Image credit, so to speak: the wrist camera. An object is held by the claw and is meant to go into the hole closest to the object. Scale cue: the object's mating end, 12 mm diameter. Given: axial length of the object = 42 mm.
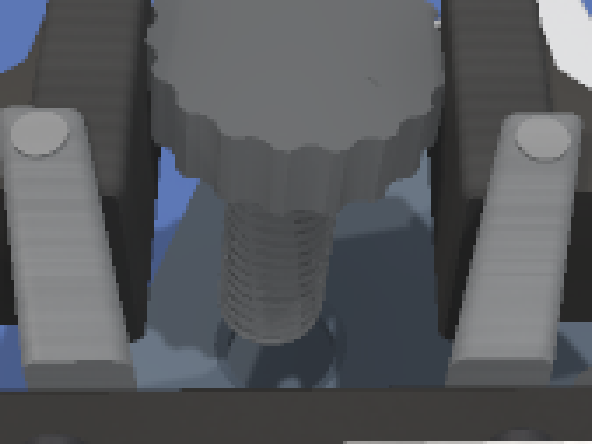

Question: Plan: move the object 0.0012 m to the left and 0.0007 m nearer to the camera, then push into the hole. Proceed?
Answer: Not yet. That move goes the wrong way. Swing the object's rear end 4° to the left and 5° nearer to the camera, pivoting on its tip. Shift the object 0.0012 m to the right and 0.0007 m nearer to the camera. Then push it straight in.
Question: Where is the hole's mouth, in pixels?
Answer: [281, 342]
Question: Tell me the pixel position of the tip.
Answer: [270, 304]
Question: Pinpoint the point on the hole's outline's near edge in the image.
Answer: [281, 390]
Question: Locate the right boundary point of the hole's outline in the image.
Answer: [334, 341]
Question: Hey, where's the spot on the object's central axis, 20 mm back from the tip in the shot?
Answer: [283, 190]
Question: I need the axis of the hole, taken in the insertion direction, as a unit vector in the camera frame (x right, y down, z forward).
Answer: [-0.09, 0.63, 0.78]
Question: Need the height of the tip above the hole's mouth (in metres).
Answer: 0.0075
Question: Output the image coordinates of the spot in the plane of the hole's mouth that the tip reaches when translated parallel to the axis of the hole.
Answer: [270, 337]
